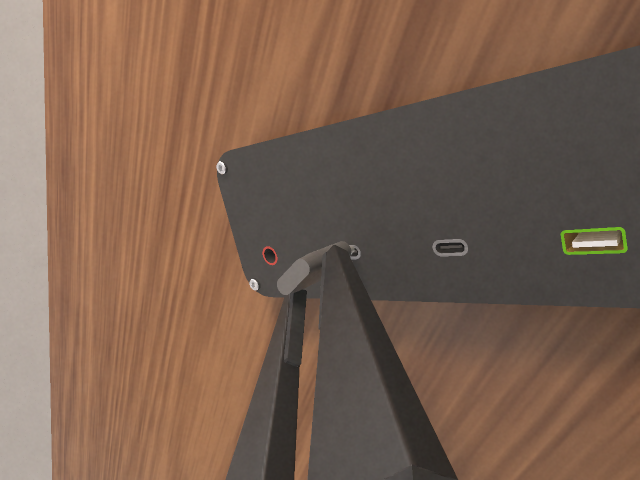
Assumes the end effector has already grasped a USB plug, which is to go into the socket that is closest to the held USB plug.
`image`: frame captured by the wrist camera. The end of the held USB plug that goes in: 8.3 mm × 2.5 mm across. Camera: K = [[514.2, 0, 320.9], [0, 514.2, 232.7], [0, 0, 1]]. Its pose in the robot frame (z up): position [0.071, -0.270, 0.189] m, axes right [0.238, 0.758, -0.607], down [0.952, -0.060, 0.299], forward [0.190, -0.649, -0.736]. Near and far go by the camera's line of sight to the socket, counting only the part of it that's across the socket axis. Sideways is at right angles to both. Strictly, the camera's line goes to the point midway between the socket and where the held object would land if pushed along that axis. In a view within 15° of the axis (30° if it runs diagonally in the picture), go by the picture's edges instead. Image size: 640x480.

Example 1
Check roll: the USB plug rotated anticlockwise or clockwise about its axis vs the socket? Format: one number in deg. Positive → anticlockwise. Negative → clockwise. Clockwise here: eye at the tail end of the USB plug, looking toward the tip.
34.2
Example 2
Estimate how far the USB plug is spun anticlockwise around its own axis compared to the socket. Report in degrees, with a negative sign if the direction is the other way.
34.2
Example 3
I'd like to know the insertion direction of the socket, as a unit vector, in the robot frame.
[0.00, 0.00, -1.00]
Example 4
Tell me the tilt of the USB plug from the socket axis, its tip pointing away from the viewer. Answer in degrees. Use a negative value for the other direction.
9.4
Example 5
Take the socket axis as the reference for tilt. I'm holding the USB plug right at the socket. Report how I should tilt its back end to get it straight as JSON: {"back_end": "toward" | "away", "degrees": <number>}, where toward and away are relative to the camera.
{"back_end": "away", "degrees": 9.4}
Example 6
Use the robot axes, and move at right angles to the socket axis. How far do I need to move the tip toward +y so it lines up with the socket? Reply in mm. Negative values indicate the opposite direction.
-1.0
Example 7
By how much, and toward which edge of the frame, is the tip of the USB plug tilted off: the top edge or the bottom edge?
3.6° toward the bottom edge
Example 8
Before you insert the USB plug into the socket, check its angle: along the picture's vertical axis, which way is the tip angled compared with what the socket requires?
Down
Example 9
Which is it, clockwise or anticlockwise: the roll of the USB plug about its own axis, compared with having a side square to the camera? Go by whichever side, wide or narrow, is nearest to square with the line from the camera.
anticlockwise
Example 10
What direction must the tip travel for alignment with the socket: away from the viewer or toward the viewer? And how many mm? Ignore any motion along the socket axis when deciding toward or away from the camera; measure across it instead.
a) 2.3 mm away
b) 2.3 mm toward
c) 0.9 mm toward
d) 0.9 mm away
d
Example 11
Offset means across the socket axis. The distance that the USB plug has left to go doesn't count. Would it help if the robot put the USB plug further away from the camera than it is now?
Yes
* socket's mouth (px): [347, 252]
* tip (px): [345, 254]
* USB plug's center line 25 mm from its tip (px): [302, 273]
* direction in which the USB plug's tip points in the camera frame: [0.53, -0.17, 0.83]
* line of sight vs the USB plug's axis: 32.0°
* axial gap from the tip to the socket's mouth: 2.2 mm
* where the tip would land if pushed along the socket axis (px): [349, 252]
